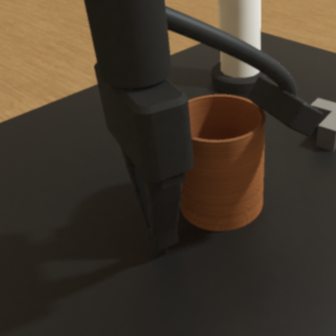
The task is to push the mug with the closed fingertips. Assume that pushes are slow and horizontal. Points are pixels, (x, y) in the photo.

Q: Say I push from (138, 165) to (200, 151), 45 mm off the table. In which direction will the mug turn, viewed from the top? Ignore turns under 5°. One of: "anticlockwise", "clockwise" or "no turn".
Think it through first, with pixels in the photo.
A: In the photo, it goes mostly right.
The center of mass is at (214, 169).
The push's line passes above the center of mass.
Pushing right, above the center of mass, turns it clockwise.
Answer: clockwise
